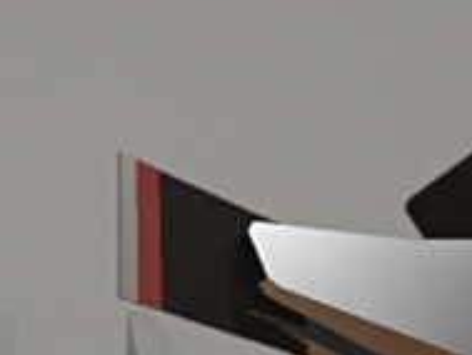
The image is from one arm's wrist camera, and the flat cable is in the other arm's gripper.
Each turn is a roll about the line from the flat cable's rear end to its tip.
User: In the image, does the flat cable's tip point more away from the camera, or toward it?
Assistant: Toward
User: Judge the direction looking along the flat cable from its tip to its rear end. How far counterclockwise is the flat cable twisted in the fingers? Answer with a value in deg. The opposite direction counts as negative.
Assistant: -20
